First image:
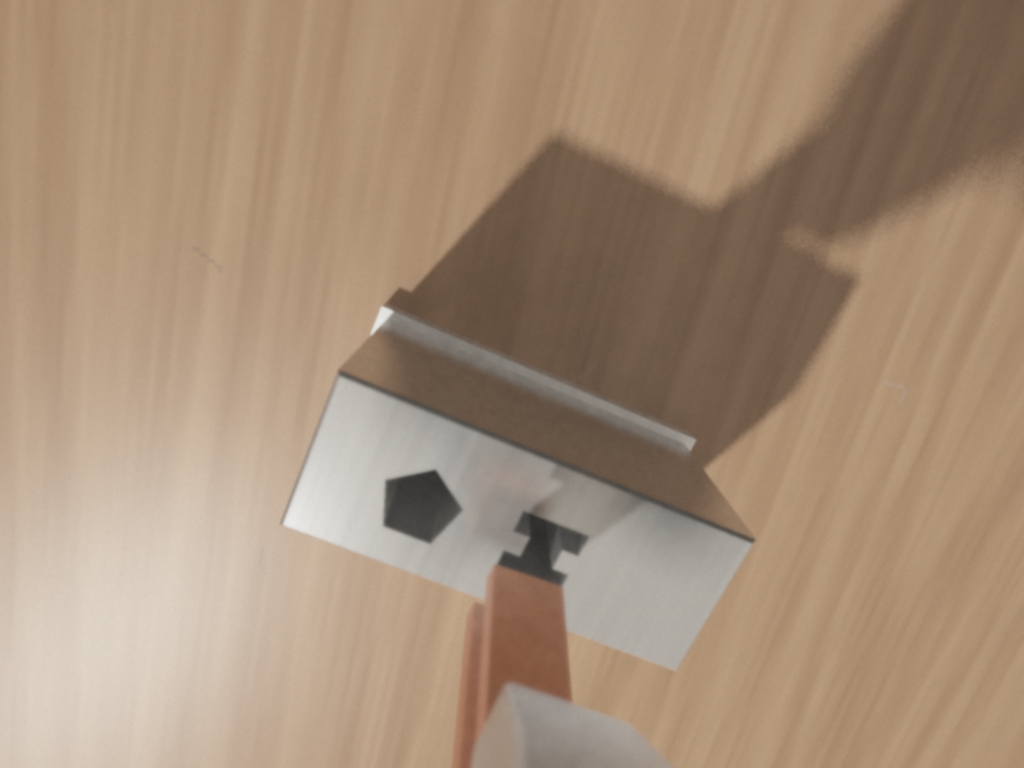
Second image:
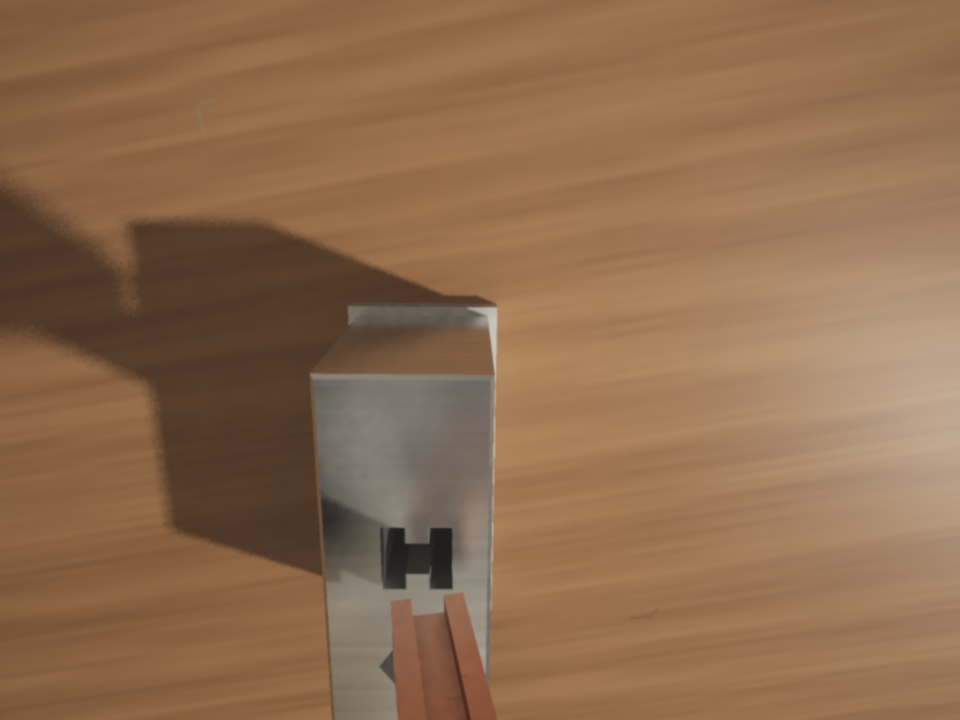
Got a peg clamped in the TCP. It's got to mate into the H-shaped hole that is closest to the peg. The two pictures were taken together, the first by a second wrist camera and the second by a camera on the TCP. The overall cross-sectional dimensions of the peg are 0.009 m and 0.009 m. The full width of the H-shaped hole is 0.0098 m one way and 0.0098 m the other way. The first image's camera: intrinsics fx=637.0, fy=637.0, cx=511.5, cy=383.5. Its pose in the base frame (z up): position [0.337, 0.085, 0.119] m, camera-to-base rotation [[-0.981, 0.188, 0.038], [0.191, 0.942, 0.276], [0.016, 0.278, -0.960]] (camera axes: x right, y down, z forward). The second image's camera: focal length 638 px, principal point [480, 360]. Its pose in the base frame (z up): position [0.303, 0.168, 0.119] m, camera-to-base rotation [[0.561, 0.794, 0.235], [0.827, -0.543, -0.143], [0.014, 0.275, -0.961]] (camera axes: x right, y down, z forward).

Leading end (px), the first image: [514, 599]
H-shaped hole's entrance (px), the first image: [541, 553]
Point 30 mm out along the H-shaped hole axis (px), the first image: [560, 725]
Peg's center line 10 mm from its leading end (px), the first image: [513, 667]
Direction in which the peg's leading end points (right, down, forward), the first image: [0.01, -0.44, 0.90]
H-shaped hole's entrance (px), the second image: [417, 559]
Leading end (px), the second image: [427, 627]
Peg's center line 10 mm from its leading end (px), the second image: [437, 683]
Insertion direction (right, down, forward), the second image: [-0.01, -0.27, 0.96]
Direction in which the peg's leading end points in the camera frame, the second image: [-0.18, -0.23, 0.96]
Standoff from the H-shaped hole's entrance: 9.8 mm
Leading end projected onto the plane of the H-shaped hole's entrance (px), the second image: [432, 580]
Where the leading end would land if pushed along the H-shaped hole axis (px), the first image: [512, 557]

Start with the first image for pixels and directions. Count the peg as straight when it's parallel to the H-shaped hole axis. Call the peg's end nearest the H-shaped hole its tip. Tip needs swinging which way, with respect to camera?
Away from the camera.

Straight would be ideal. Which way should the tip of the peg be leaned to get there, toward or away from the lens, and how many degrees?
Away from the lens, 10°

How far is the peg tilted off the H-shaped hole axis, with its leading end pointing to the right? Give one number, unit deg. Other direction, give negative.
2

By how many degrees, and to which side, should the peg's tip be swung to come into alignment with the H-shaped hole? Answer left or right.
2 degrees, left

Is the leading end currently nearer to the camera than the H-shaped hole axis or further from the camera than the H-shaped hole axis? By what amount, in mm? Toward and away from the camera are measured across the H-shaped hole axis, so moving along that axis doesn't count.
0.3 mm further

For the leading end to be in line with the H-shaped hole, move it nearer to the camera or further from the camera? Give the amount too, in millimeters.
0.3 mm nearer

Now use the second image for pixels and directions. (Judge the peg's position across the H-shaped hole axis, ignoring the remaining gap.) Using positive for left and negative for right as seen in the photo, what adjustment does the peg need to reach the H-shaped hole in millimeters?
+2.5 mm

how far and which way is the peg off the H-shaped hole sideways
2.5 mm right
